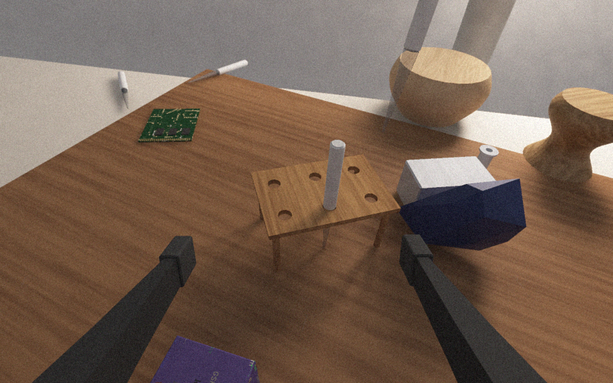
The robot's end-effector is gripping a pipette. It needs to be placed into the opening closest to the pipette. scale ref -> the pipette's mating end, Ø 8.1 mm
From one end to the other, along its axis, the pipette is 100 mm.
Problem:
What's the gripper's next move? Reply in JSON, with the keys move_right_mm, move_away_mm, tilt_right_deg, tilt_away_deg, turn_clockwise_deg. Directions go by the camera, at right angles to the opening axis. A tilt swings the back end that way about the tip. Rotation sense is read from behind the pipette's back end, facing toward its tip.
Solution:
{"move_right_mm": 3.0, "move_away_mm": -5.9, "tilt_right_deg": -5, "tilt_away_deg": -7, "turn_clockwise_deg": 0}
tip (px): [383, 131]
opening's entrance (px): [371, 197]
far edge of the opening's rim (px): [372, 193]
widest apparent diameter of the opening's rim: 13 px
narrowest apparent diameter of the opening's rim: 9 px
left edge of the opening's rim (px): [364, 196]
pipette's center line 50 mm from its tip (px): [413, 45]
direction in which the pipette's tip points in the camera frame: [-0.16, 0.77, 0.62]
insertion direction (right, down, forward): [-0.04, 0.72, 0.70]

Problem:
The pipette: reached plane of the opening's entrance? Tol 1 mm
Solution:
no
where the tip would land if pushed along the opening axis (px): [368, 191]
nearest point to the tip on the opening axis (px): [386, 137]
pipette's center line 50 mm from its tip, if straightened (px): [403, 47]
